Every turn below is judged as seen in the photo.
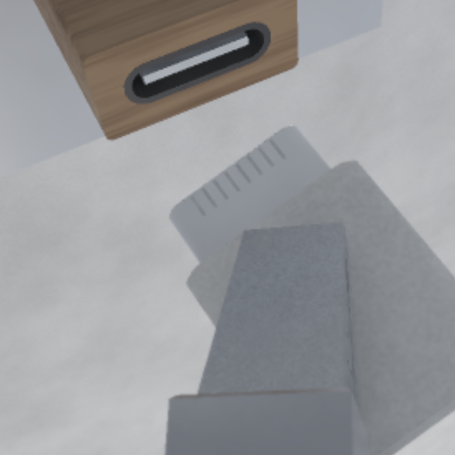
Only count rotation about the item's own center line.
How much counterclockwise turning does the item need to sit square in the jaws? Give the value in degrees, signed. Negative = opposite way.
-4
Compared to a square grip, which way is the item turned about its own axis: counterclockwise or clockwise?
counterclockwise
